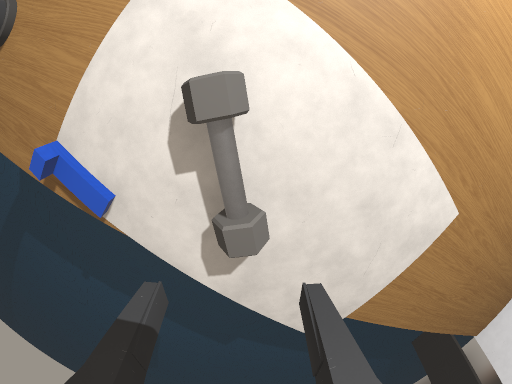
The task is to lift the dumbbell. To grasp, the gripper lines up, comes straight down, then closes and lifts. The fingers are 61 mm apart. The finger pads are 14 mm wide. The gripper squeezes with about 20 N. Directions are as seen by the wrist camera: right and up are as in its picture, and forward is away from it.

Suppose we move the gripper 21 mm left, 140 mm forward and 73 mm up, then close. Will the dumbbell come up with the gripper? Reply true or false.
true

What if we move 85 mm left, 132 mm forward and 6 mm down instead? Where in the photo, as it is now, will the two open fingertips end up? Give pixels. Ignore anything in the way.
(138, 240) and (191, 242)

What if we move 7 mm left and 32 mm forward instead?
(174, 269) and (278, 270)

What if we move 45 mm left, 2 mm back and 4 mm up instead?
(86, 273) and (197, 286)

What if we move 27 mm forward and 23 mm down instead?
(185, 309) and (290, 309)

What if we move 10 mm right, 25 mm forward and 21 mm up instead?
(196, 238) and (311, 236)

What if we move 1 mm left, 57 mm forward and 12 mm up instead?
(193, 241) and (284, 241)

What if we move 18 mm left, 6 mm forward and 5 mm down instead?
(138, 292) and (259, 299)

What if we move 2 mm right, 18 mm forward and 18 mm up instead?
(179, 246) and (300, 245)
